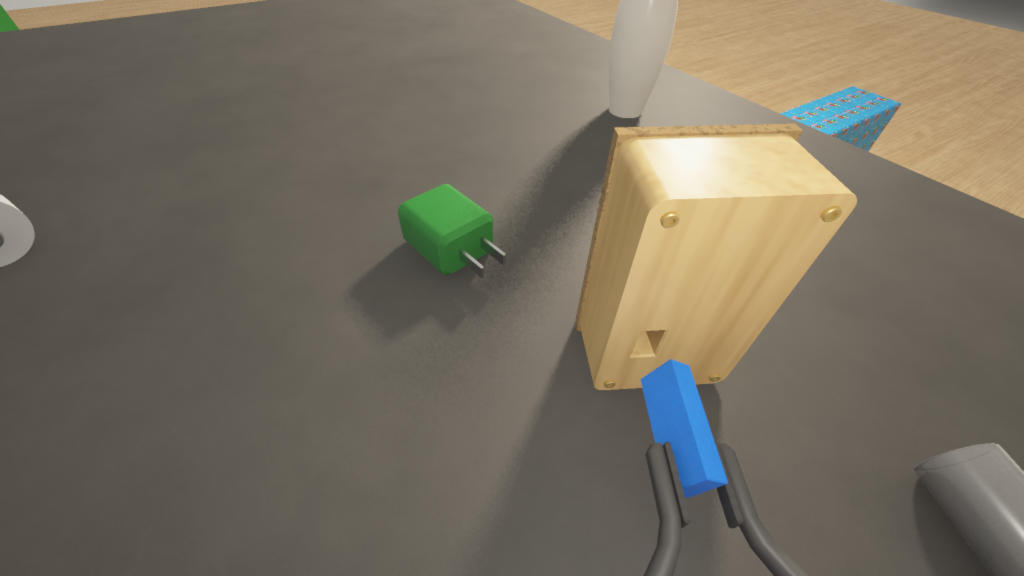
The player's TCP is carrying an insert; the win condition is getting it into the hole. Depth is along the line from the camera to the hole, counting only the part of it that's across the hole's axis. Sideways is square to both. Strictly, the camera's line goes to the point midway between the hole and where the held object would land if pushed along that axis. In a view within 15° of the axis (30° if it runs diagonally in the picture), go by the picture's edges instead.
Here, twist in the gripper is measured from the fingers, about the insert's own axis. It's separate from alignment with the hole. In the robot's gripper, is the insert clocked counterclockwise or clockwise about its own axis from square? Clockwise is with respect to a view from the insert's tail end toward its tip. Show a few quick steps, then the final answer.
Across its tip, its midline runs from (649, 381) to (679, 361)
Square in the fingers, that would run from (658, 382) to (670, 359)
So it's rolled about 28° clockwise
Answer: Clockwise
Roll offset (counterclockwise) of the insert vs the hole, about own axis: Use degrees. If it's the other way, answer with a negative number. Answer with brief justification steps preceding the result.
Across its tip, its midline runs from (649, 381) to (679, 361)
Matched to the hole, that would run from (658, 382) to (670, 359)
So it's rolled about 28° clockwise
Answer: -28
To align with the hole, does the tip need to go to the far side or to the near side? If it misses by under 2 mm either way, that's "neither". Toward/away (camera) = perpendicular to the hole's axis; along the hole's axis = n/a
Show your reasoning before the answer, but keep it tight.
Tip at (664, 371), hole at (648, 344)
Gap along the axis ≈ 11.2 mm
Pushed straight in, it lands at (652, 341)
Its miss has a component of 1.1 px to the near side
Scale that way ≈ 1.63 px/mm
Offset = 1.1 / 1.63 = 0.7 mm
Answer: neither
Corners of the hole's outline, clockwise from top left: (641, 332), (666, 331), (654, 355), (631, 356)
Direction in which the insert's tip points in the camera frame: [0.00, -0.73, 0.68]
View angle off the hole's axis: 59 degrees
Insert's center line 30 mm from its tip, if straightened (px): (701, 471)
